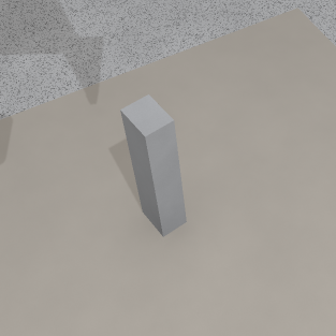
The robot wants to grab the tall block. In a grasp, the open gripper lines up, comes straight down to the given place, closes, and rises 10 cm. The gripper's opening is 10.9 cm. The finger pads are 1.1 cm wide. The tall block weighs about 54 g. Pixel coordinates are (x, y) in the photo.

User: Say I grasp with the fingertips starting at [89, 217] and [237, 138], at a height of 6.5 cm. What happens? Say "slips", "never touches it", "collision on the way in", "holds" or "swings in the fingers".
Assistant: holds
